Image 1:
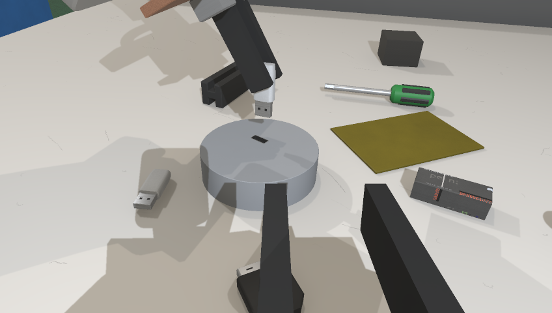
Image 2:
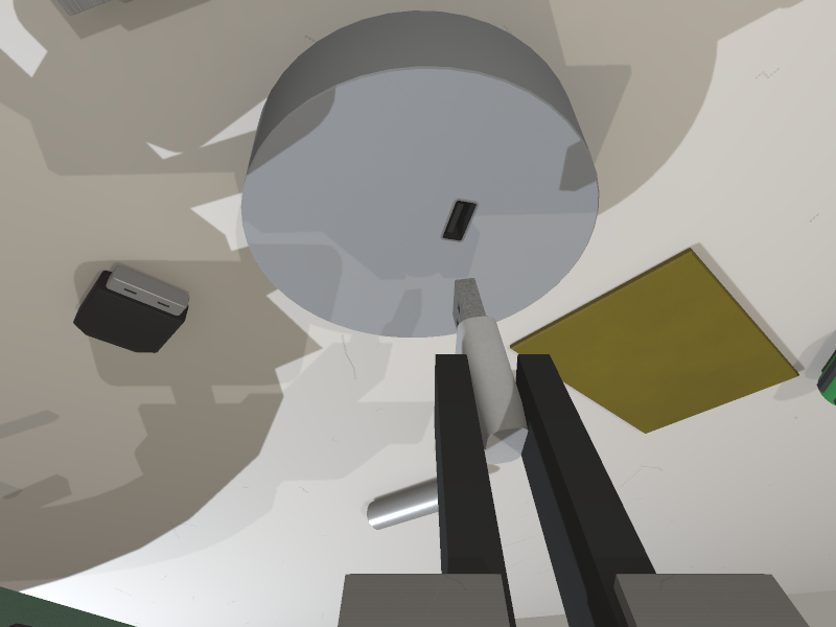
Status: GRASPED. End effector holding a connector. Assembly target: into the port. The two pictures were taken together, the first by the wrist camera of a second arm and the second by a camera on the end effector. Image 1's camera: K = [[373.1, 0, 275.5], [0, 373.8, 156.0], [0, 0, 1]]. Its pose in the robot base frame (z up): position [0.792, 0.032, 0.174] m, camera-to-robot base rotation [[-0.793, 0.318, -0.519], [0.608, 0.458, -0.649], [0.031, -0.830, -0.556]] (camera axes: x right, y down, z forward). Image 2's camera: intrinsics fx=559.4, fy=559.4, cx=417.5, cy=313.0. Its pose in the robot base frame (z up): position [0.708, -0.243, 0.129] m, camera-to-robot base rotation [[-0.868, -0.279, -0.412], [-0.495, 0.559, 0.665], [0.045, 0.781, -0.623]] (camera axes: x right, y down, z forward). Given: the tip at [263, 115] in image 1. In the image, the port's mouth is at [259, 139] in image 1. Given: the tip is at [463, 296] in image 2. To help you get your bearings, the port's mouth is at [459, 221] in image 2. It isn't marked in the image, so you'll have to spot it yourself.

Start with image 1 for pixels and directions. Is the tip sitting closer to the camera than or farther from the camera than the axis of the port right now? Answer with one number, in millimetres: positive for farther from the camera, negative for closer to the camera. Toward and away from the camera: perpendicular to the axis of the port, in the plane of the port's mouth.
-2.2

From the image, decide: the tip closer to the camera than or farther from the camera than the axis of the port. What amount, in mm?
closer, 2.2 mm

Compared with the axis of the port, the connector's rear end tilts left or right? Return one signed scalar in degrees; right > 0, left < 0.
1

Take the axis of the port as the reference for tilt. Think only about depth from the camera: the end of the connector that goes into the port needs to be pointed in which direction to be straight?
Away from the camera

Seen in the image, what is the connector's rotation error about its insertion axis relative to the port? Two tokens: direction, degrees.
anticlockwise 14
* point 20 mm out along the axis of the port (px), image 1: [259, 116]
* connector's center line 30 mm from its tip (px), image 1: [264, 75]
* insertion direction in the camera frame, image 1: [-0.03, 0.83, 0.56]
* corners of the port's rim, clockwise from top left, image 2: [456, 200], [477, 203], [461, 241], [441, 238]
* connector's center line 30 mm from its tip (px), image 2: [494, 409]
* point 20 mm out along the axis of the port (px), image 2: [467, 281]
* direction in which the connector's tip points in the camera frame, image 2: [-0.15, -0.75, 0.64]
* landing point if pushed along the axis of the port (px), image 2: [454, 231]
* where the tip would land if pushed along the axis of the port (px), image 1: [263, 140]

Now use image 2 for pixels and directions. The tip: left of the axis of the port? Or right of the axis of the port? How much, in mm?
left, 1.3 mm

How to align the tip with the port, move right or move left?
right

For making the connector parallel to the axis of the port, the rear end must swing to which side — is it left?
yes

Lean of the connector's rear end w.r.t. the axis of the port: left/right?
right
